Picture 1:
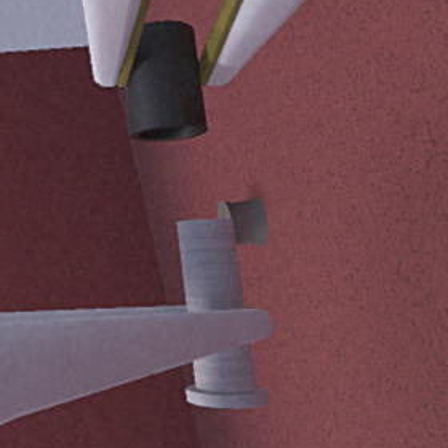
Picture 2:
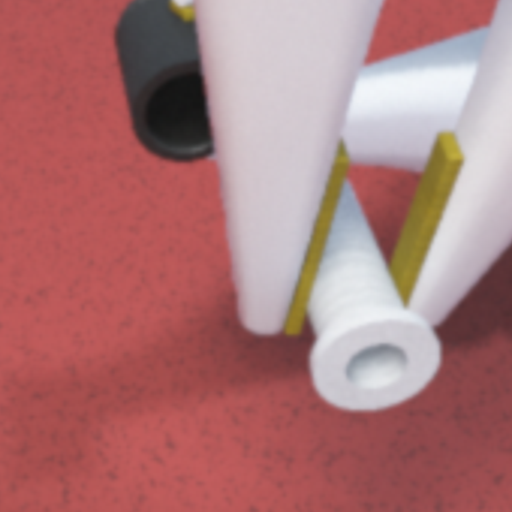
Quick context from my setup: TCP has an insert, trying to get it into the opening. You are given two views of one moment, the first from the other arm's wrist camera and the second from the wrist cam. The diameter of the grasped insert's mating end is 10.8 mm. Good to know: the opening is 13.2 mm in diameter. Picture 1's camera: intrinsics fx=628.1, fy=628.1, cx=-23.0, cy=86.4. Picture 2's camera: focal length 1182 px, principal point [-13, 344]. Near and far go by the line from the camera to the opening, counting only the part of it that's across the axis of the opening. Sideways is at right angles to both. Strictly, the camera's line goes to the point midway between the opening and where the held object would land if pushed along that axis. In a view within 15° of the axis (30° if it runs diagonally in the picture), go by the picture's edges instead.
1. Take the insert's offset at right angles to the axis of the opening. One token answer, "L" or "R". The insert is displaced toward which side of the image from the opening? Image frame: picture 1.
R
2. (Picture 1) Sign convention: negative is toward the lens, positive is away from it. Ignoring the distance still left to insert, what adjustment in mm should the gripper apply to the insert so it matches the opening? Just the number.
13
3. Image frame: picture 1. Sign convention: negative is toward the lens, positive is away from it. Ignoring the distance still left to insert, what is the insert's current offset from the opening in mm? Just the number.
-13
